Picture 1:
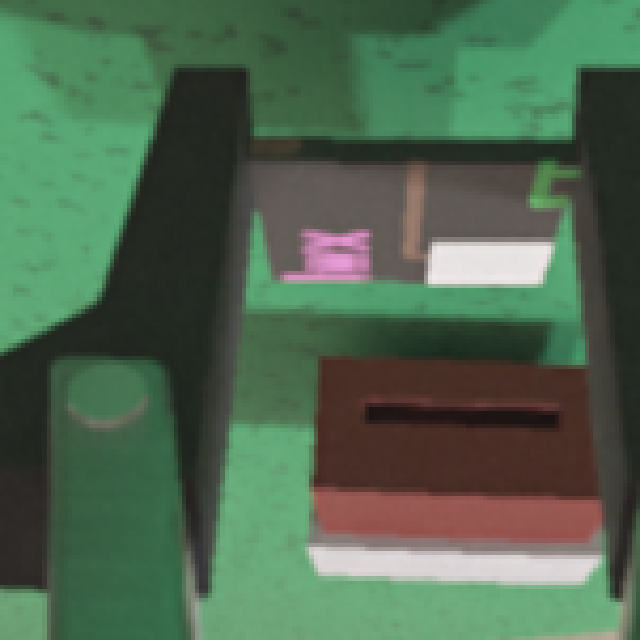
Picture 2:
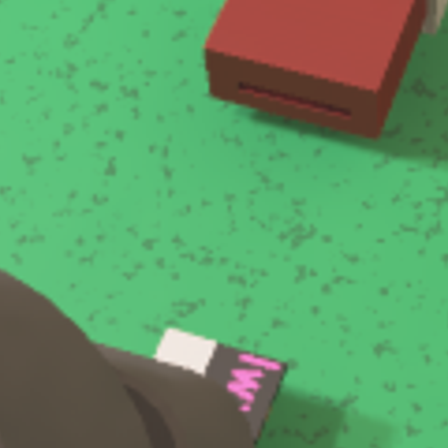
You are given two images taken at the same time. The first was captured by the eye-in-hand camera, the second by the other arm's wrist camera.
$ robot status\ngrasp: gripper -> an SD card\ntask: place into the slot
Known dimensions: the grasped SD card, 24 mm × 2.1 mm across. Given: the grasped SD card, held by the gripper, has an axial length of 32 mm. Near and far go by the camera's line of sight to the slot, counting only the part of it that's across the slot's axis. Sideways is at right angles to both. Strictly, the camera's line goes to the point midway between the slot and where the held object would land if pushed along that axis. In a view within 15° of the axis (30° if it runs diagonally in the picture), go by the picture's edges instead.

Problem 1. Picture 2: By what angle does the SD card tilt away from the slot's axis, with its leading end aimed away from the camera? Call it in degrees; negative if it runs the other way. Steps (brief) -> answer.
If it were straight, the SD card would be seen about 66° from end-on
It's seen about 65° from end-on
Its back end leans 66 - 65 = 1° towards the camera, so its leading end points away from the camera
So: 1
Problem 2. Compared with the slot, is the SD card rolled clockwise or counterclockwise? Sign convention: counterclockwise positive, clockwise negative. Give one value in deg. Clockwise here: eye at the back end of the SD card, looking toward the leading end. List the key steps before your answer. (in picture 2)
Across its leading end, its midline runs from [169, 330] to [287, 364]
Matched to the slot, that would run from [168, 328] to [288, 366]
So it's rolled about 2° counterclockwise
So: 2
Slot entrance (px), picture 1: [463, 414]
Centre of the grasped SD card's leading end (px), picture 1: [405, 272]
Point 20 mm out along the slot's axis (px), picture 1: [468, 374]
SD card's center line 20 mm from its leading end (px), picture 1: [411, 202]
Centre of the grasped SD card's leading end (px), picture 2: [227, 347]
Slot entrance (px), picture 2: [293, 100]
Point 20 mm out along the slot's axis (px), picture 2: [260, 177]
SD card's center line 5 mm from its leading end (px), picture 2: [217, 369]
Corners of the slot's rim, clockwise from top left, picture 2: [237, 82], [349, 110], [349, 118], [238, 89]
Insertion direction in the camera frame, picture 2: [0.22, -0.77, 0.59]
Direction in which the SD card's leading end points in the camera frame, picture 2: [0.24, -0.74, 0.62]
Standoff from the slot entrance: 57.6 mm
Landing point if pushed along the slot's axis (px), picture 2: [325, 106]
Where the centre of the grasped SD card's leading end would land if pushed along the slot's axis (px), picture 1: [406, 416]
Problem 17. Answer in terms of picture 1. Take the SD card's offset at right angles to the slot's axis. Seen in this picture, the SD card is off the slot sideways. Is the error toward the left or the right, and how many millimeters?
Toward the left, 7.0 mm
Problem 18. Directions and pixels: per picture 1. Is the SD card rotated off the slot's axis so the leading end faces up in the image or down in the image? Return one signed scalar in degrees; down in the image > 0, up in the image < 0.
-2
